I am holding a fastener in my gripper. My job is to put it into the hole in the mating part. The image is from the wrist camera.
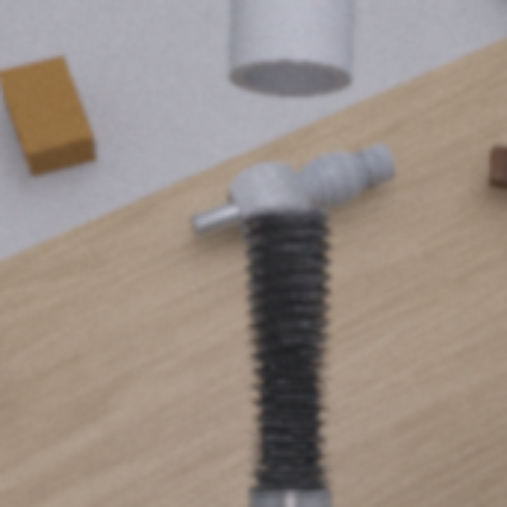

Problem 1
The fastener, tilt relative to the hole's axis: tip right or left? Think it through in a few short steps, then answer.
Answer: Tip at (287, 214)
30 mm back along its center line: (289, 443)
If it were straight, that would be at (281, 443)
The difference has a component of 8.6 px right
At about 7.41 px/mm, that's 8.6 / 7.41 = 1.2 mm
Its rear end leans asin(1.2 / 30) = 2° that way, so its tip points left
Final answer: left
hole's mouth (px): (290, 79)
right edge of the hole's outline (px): (338, 80)
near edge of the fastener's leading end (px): (287, 204)
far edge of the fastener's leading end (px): (287, 222)
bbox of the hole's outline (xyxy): [242, 64, 337, 93]
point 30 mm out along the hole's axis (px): (283, 311)
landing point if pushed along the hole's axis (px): (291, 69)
